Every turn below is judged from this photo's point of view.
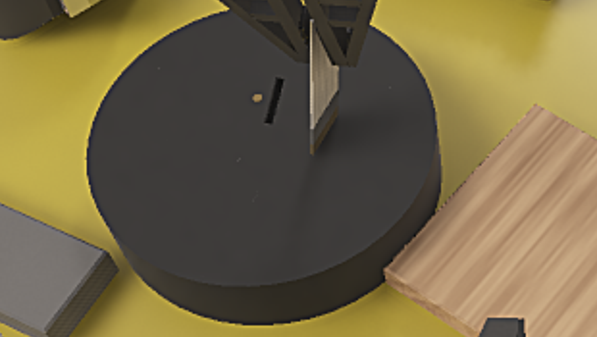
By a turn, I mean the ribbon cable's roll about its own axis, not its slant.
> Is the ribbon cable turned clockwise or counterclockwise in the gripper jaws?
clockwise
